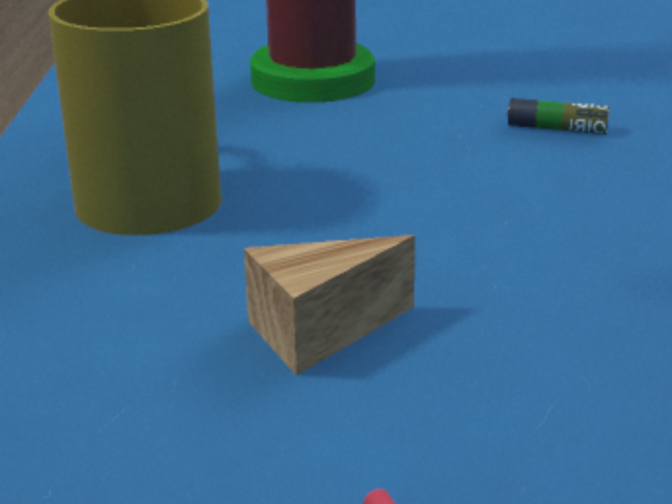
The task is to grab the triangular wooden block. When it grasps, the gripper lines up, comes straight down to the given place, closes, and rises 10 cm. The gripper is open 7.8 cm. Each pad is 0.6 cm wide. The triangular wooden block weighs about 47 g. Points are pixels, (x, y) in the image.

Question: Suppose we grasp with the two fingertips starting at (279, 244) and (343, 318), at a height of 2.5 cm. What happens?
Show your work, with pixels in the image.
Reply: Way in: clear.
The fingers overlap it by 1.4 cm from their tips.
Width at the pads: 3.8 cm
Once gripped, the pads press on it about 20° from head-on.
Weight: about 47 g
Center of mass: (319, 296), 0.2 cm horizontally from the middle of where it's gripped
The pads can hold that.
Answer: It's held firmly, and lifts cleanly.
